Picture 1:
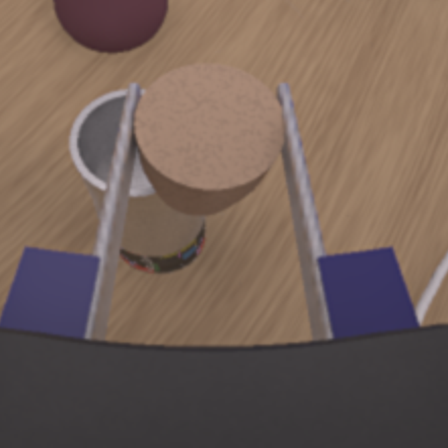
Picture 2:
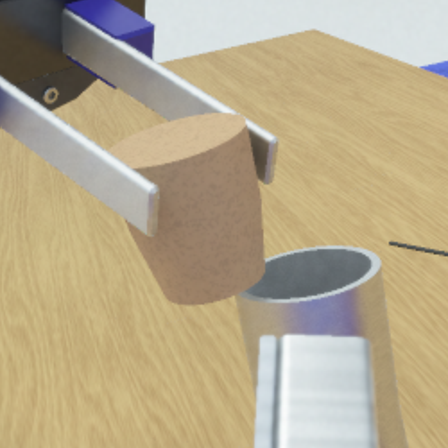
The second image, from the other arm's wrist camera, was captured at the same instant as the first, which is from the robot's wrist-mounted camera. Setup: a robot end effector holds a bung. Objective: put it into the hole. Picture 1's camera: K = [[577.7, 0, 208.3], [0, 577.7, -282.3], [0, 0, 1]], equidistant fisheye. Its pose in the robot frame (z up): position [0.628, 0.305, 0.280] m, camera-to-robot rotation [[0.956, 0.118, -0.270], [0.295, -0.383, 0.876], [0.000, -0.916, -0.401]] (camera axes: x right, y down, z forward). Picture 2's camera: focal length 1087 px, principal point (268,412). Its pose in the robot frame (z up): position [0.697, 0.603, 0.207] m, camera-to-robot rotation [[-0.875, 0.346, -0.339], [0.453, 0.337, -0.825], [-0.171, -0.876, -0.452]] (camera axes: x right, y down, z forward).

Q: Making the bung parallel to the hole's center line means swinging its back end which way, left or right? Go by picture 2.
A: right
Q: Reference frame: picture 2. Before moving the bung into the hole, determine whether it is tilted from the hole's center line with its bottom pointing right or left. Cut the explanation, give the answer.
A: right
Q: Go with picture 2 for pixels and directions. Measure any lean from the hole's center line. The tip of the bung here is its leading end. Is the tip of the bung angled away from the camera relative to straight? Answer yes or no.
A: yes
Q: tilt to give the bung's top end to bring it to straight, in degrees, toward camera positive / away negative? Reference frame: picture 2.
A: -3°
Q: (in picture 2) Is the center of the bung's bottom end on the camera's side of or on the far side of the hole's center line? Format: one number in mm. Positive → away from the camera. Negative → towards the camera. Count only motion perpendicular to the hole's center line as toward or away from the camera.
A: -3.0
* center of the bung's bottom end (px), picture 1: (198,175)
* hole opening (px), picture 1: (133,140)
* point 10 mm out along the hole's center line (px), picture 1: (129,126)
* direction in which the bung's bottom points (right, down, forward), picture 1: [-0.09, 0.91, 0.40]
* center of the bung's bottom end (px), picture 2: (214,280)
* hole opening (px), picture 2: (306,272)
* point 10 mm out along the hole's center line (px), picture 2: (299,234)
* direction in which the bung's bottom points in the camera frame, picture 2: [0.23, 0.84, 0.50]
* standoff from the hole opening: 3.5 mm
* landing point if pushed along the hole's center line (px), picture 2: (217,293)
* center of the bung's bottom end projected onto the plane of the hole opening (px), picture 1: (199,179)
